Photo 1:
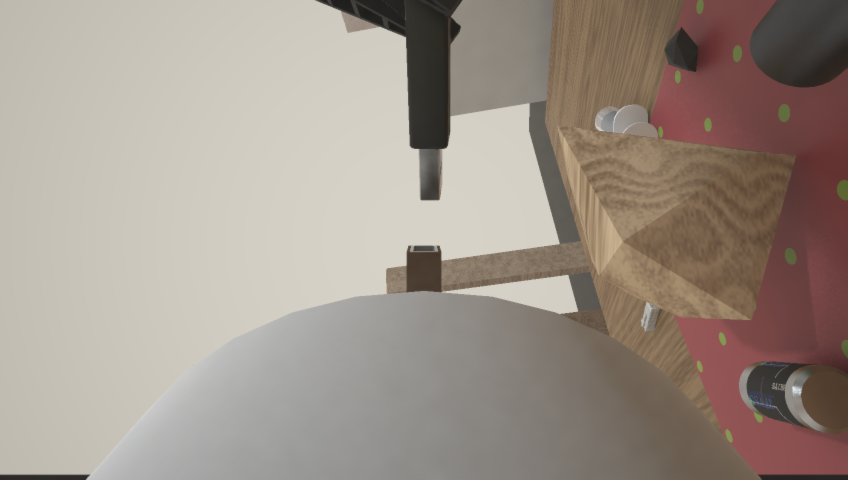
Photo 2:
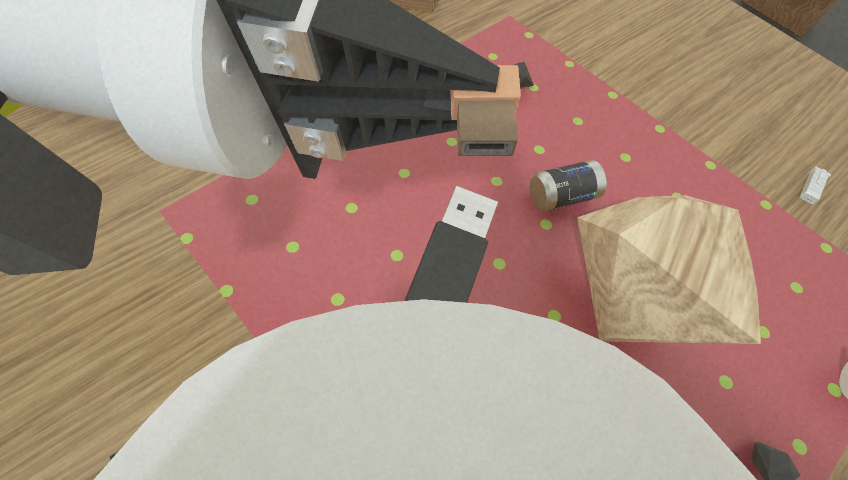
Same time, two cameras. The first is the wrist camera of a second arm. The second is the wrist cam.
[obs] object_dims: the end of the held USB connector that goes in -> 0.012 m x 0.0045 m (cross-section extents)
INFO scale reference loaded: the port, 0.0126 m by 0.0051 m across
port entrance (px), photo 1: [423, 248]
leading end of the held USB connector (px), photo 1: [431, 191]
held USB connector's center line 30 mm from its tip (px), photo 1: [429, 54]
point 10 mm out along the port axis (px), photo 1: [423, 207]
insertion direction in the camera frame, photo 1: [0.00, 1.00, 0.09]
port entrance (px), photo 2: [487, 148]
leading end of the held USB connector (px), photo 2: [475, 196]
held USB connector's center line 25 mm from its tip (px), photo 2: [443, 279]
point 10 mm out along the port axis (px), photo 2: [489, 180]
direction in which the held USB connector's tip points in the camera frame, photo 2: [0.36, -0.86, 0.36]
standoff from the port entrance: 0.014 m
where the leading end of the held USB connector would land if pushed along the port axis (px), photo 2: [473, 152]
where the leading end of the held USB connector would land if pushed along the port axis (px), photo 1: [431, 250]
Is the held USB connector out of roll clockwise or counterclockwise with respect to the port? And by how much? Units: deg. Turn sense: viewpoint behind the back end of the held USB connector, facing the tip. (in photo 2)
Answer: clockwise, 5.4°
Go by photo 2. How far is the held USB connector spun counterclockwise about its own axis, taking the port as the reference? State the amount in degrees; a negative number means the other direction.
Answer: -5.4
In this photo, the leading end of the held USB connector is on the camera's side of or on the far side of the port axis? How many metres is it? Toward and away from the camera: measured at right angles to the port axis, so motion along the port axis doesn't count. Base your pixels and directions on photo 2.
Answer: far side, 0.001 m
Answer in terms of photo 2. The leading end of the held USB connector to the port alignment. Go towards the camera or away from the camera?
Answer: towards
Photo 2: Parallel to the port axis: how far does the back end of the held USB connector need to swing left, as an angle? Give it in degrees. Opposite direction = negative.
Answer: -20.6
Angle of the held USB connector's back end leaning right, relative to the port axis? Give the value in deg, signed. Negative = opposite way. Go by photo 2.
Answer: -20.6
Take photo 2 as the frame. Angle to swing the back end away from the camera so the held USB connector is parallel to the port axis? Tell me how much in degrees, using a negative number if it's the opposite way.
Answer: +4.3
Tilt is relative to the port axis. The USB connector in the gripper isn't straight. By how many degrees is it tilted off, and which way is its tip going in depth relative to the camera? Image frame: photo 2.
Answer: 4.3°, tip away from the camera
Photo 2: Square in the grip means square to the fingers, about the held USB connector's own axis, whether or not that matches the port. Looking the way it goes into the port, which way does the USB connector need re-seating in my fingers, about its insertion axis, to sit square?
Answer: Counterclockwise
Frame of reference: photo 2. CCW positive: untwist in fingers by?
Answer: +5.6°
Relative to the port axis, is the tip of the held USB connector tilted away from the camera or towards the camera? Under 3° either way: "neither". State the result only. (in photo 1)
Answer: away
